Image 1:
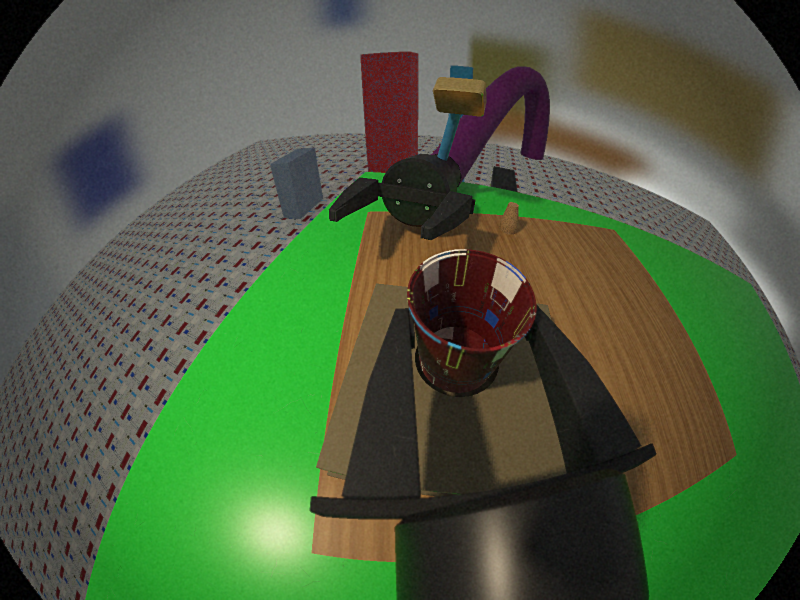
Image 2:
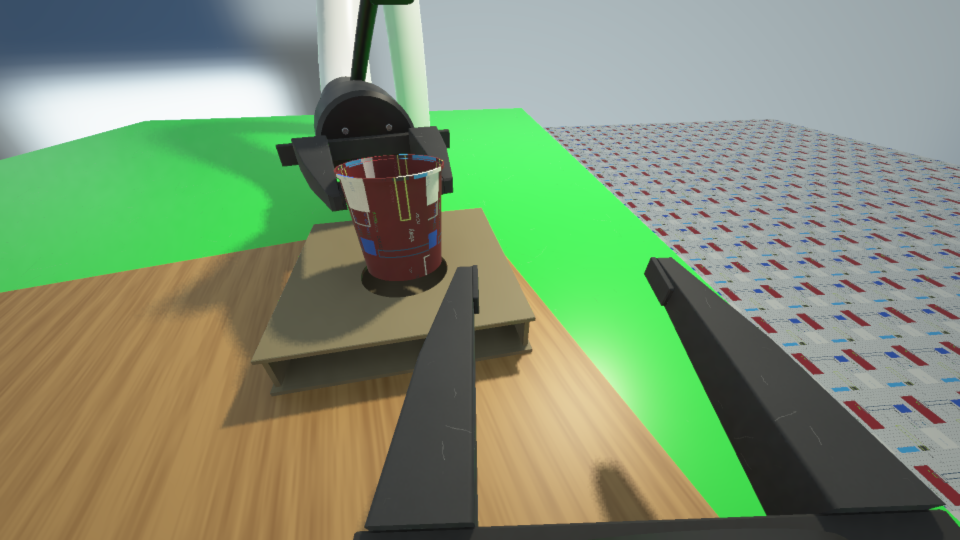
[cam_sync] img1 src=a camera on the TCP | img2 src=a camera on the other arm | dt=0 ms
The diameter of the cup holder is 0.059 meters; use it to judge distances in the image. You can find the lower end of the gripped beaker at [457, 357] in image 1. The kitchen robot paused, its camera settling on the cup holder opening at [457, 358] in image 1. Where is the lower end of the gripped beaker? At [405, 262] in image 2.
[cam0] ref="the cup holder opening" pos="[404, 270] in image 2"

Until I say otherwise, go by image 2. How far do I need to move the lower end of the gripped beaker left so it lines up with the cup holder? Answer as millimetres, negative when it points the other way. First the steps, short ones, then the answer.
Bottom at [405, 262], cup holder at [404, 270]
Gap along the axis ≈ 4.7 mm
Pushed straight in, it lands at [406, 267]
Its miss has a component of 1.7 px right
Scale that way ≈ 1.47 px/mm
Offset = 1.7 / 1.47 = 1.2 mm
Answer: 1.2
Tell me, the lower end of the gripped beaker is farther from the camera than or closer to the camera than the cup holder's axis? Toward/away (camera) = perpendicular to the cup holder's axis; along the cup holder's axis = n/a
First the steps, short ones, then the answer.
Image 2: bottom at [405, 262], cup holder at [404, 270]
Image 1: bottom at [457, 357], cup holder at [457, 358]
Let g be the gap along the axis, d the offset away from image 2's camera, and s the offset to the right in image 2
s ≈ 1.2 mm
In image 2 it looks 5.5 mm out along the axis: 0.83 g + 0.55 d = 5.5
In image 1 it looks 0.1 mm out along the axis: 0.56 g - 0.8 d - 0.2 s = 0.1
Solving: g = 4.7 mm, d = 2.9 mm
Answer: Farther
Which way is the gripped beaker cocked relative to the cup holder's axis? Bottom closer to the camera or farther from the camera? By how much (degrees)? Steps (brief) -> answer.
If it were straight, the gripped beaker would be seen about 58° from end-on
It's seen about 63° from end-on
Its tail end leans 63 - 58 = 5° farther from the camera, so its bottom points closer to the camera
Answer: 5° closer
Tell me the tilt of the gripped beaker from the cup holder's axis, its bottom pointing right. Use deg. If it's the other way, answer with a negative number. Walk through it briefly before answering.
Bottom at [405, 262]
50 mm back along its center line: [394, 190]
If it were straight, that would be at [393, 193]
The difference has a component of 1.6 px right
At about 1.67 px/mm, that's 1.6 / 1.67 = 1.0 mm
Its tail end leans asin(1.0 / 50) = 1° that way, so its bottom points left
Answer: -1
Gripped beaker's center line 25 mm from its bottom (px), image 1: [462, 337]
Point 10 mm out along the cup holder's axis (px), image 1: [460, 349]
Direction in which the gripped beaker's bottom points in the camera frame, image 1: [0.05, 0.60, 0.80]
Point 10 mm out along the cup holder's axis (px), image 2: [402, 258]
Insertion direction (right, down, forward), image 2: [0.02, 0.82, 0.57]
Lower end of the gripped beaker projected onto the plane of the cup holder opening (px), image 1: [456, 361]
